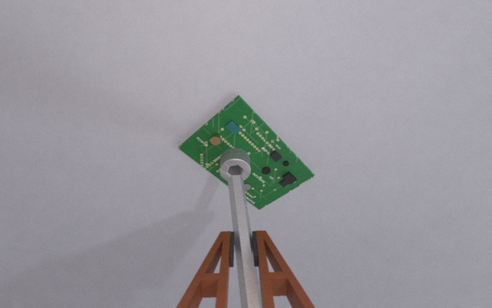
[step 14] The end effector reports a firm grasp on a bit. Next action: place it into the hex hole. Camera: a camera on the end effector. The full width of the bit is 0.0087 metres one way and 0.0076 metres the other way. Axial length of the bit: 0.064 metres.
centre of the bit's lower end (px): (235, 178)
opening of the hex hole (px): (235, 171)
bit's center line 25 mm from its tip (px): (240, 221)
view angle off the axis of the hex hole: 41°
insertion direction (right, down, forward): [-0.05, -0.58, 0.81]
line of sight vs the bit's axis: 58°
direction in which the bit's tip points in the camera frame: [-0.13, -0.78, 0.61]
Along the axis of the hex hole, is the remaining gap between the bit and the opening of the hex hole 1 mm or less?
no
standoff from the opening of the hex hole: 9.5 mm
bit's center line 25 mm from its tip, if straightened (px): (236, 213)
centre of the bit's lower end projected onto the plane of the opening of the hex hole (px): (235, 167)
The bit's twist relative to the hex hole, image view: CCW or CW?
CW
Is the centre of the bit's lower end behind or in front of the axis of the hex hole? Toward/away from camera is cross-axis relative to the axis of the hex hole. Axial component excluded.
in front
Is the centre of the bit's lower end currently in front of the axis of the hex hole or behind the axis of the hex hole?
in front
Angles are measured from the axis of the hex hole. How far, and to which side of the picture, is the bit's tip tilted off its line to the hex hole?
5° to the left
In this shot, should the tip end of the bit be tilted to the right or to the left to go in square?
It should be tilted to the right.
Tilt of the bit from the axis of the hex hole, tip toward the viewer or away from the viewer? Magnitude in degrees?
toward, 16°
